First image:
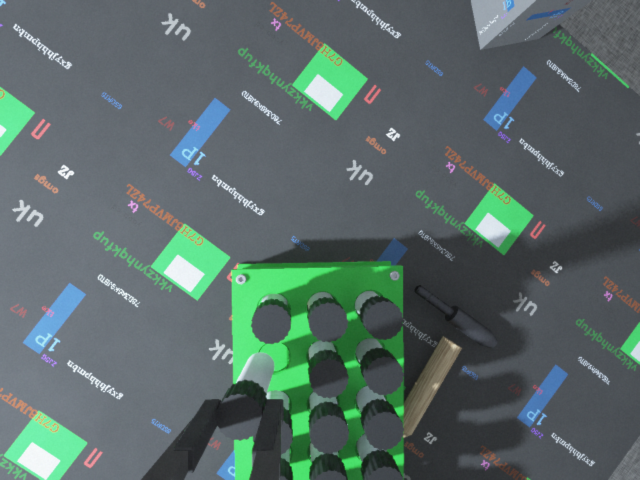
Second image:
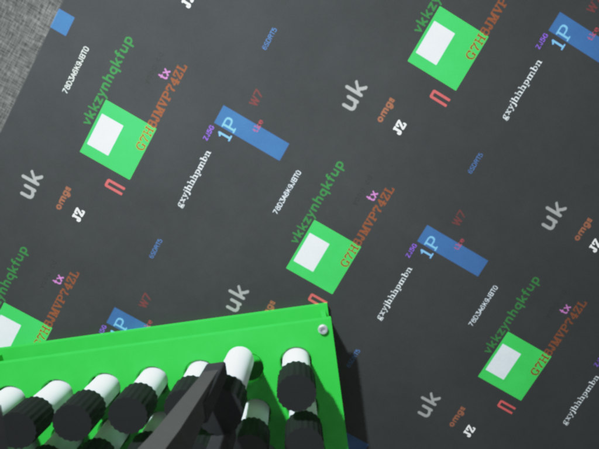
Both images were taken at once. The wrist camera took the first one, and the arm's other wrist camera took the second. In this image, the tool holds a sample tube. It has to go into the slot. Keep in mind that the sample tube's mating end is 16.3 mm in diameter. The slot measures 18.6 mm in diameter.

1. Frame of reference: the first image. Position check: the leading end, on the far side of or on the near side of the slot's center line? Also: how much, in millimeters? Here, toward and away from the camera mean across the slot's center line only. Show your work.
The first image: leading end at (260, 365), slot at (274, 358)
The second image: leading end at (240, 359), slot at (247, 369)
Let g be the gap along the axis, d the offset away from the first image's camera, and s the offset to the right in the first image
s ≈ -7.1 mm
In the first image it looks 4.6 mm out along the axis: 0.36 g + 0.93 d + 0.04 s = 4.6
In the second image it looks -3.9 mm out along the axis: 0.49 g + 0.21 d + 0.85 s = -3.9
Solving: g = 2.5 mm, d = 4.3 mm
So: Far side, 4.3 mm
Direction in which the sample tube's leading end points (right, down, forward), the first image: [0.01, -0.02, 1.00]
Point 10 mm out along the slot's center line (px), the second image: (245, 378)
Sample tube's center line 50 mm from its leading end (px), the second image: (222, 404)
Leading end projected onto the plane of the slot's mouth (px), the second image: (240, 357)
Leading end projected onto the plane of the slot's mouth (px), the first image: (261, 363)
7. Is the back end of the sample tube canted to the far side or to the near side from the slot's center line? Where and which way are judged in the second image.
Near side
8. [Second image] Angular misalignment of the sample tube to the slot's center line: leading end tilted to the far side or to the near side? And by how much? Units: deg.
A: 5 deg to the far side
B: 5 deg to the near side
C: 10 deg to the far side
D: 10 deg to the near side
A
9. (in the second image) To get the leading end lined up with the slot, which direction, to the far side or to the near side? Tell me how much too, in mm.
Far side, 5.7 mm
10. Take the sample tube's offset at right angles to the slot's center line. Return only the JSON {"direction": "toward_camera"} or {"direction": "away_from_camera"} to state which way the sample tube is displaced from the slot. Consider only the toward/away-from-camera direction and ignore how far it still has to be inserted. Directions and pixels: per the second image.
{"direction": "toward_camera"}
